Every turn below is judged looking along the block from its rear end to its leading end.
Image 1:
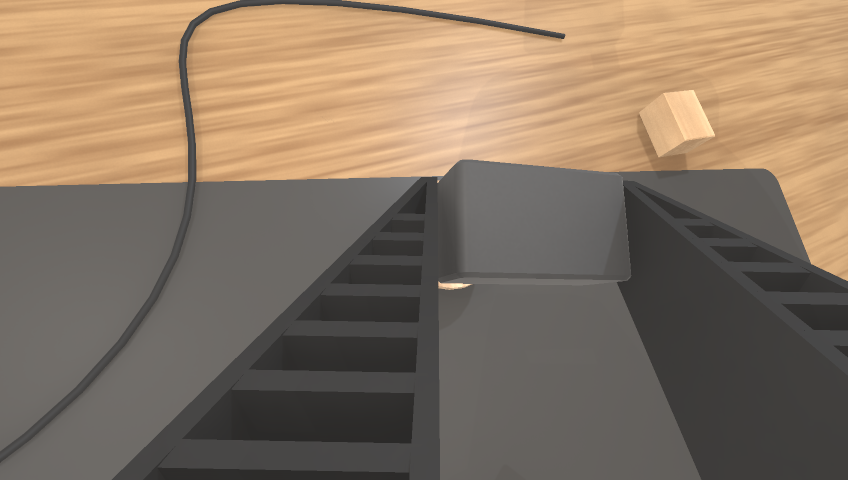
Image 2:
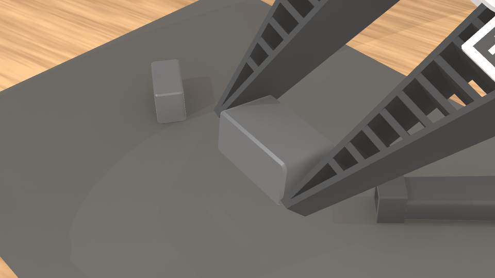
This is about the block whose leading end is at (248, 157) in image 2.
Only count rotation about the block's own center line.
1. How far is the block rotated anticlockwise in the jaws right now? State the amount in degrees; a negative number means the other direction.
-15
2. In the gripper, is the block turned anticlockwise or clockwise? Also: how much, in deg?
15° clockwise
